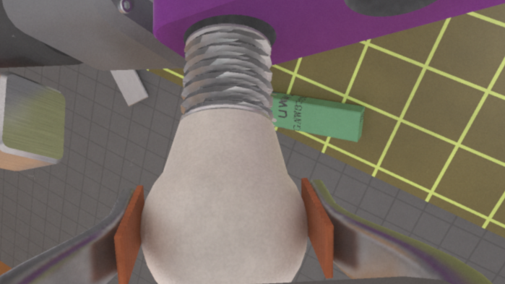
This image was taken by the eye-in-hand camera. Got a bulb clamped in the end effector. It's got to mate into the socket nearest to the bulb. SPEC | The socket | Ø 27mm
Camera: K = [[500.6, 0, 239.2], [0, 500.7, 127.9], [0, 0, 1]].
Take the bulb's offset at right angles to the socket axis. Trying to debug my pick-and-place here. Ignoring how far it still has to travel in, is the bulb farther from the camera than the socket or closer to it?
Farther
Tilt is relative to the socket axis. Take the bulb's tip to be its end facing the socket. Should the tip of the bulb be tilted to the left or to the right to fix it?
The tip should be tilted to the left.
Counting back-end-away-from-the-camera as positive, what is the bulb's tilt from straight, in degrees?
-3 degrees
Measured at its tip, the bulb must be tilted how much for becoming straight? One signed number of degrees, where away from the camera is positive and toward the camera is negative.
-3°
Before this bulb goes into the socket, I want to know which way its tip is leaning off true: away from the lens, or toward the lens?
Away from the lens
